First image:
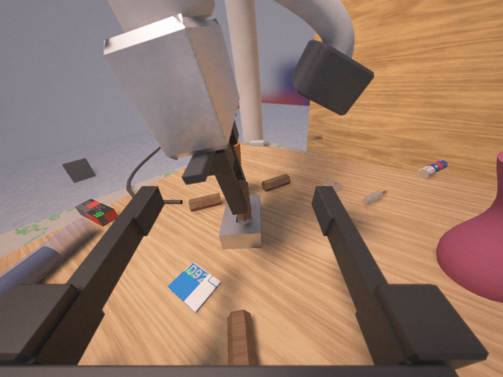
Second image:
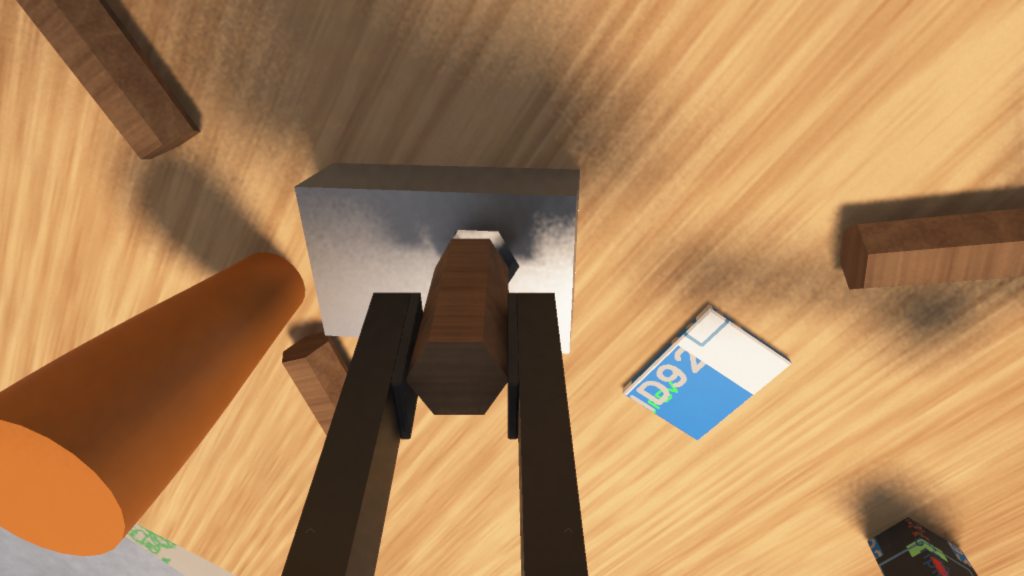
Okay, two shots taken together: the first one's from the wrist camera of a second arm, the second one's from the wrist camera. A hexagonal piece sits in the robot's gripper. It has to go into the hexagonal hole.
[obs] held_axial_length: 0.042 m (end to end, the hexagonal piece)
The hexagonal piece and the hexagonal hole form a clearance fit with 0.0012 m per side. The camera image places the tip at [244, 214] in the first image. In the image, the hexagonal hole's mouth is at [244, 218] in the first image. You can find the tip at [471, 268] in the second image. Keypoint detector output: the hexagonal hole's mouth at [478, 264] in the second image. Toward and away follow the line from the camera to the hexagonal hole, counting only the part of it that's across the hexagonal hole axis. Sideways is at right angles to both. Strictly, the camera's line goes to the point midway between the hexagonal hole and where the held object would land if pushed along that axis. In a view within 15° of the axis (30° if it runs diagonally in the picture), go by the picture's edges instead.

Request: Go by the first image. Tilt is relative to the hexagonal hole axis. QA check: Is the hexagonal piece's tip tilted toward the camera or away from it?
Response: The tip is tilted 8.9° away from the camera.

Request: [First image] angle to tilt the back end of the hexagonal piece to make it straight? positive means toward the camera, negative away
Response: -8.9°

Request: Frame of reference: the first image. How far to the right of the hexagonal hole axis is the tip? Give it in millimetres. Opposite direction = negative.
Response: 1

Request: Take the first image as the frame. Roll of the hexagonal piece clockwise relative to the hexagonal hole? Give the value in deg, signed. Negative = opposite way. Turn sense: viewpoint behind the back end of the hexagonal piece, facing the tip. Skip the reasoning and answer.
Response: 1.0

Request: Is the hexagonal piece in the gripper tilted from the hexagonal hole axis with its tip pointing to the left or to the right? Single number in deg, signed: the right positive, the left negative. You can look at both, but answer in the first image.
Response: 1.2
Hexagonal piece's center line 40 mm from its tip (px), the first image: [239, 186]
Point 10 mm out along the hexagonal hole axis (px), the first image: [243, 211]
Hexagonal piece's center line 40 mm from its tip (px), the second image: [458, 373]
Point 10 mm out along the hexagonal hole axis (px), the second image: [469, 283]
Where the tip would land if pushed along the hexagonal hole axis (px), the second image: [475, 260]
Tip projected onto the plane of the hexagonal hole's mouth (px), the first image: [245, 218]

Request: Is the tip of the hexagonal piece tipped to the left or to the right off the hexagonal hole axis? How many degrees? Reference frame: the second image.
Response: Left, 8.1 deg

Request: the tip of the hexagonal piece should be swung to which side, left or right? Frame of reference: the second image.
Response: right

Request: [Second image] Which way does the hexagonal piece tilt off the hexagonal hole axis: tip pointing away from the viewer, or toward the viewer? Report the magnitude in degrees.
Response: Away, 4.0 deg

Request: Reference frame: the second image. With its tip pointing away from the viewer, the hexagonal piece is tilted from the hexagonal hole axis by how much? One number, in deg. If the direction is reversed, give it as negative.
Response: 4.0
